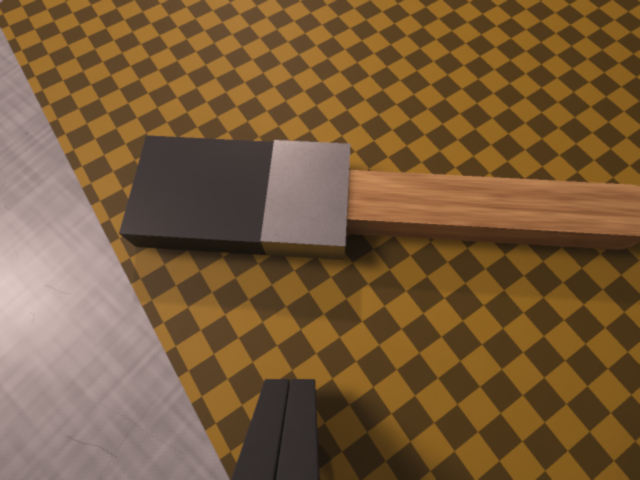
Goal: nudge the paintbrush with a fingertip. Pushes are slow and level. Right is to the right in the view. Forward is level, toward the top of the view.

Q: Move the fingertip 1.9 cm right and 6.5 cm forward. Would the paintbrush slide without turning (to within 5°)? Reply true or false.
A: true

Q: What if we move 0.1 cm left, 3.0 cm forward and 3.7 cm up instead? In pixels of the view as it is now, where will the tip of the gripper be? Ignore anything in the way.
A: (275, 256)

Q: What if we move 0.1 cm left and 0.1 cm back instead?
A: (287, 406)
